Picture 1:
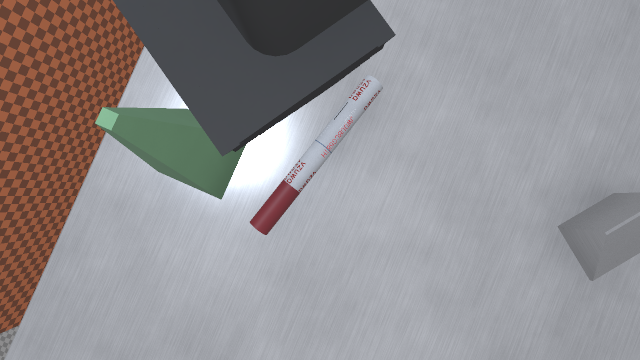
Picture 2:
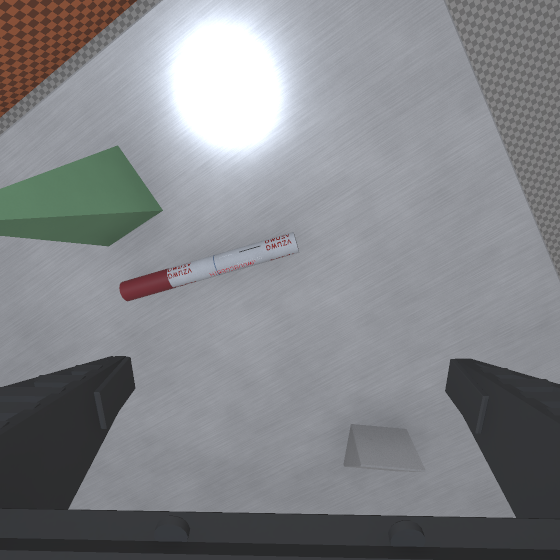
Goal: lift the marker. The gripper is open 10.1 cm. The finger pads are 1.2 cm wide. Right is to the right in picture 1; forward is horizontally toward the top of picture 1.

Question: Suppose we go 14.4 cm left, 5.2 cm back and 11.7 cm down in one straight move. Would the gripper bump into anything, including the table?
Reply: Yes.
